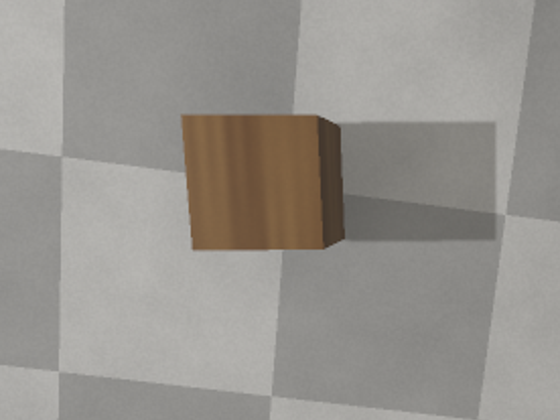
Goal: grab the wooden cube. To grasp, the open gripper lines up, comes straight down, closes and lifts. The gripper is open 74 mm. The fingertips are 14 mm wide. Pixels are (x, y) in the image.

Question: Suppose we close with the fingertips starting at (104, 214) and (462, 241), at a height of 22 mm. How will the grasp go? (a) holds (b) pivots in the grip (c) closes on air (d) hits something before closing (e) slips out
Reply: a
